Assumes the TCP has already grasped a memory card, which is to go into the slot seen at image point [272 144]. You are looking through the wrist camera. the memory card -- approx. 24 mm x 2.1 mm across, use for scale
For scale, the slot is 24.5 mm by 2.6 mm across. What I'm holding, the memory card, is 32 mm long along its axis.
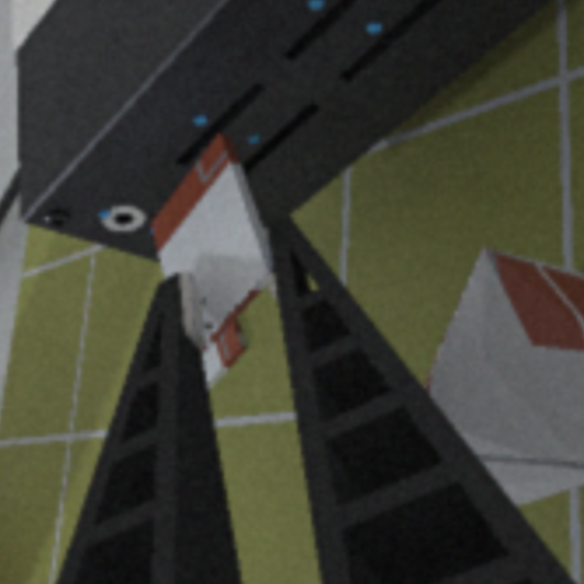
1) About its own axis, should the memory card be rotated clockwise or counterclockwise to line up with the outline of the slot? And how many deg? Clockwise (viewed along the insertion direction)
2° clockwise
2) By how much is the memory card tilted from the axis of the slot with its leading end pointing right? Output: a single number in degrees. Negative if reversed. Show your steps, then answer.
Leading end at x=189, y=180
30 mm back along its center line: x=227, y=309
If it were straight, that would be at x=208, y=327
The difference has a component of 22.0 px right
At about 6.25 px/mm, that's 22.0 / 6.25 = 3.5 mm
Its tail end leans asin(3.5 / 30) = 7° that way, so its leading end points left
Answer: -7
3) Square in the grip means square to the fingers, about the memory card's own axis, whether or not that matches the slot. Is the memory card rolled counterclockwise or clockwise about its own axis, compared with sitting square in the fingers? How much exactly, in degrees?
30° counterclockwise
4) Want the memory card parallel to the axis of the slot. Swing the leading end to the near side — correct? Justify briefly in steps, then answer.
If it were straight, the memory card would be seen about 54° from end-on
It's seen about 46° from end-on
Its tail end leans 54 - 46 = 8° to the near side, so its leading end points to the far side
Answer: Yes
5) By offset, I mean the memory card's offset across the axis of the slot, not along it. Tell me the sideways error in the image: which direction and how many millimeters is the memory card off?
Left, 15.4 mm
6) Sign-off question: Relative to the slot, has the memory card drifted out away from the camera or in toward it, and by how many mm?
Out away from the camera, 1.8 mm
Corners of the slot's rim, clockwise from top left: x=225, y=179, x=310, y=102, x=322, y=106, x=237, y=183
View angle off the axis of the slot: 52°
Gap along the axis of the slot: 3.7 mm
